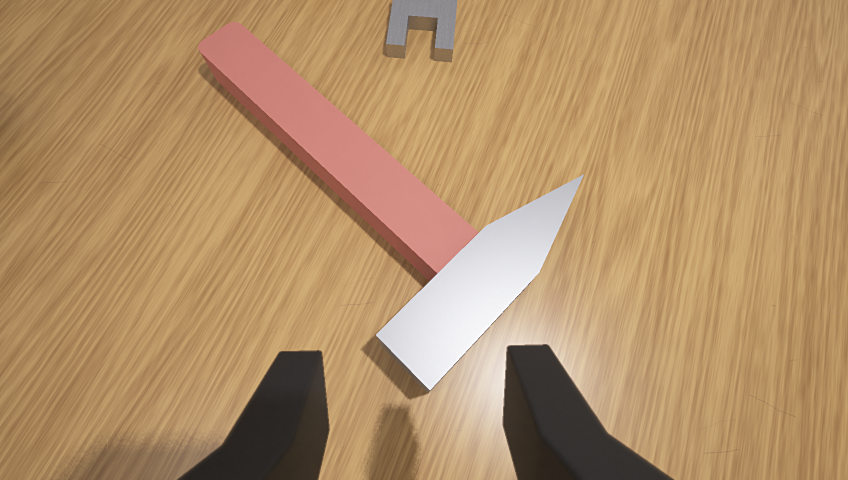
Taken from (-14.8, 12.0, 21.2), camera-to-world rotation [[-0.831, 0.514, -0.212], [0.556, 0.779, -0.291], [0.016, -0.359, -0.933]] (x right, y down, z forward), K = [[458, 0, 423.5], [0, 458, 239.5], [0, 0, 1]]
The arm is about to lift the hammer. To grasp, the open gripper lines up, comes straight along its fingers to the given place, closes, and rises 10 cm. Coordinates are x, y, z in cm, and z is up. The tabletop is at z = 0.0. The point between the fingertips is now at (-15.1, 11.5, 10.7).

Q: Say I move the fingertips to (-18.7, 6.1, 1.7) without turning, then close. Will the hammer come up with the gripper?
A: No.

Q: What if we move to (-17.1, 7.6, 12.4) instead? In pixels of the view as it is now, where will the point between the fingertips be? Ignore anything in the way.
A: (394, 173)

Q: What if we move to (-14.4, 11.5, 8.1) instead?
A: (394, 410)

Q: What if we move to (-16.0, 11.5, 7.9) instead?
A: (443, 376)

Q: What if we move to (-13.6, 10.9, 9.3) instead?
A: (351, 405)

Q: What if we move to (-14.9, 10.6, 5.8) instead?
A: (394, 376)

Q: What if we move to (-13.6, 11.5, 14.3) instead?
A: (323, 440)

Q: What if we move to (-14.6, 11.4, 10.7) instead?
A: (395, 399)

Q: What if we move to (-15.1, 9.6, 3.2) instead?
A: (387, 356)
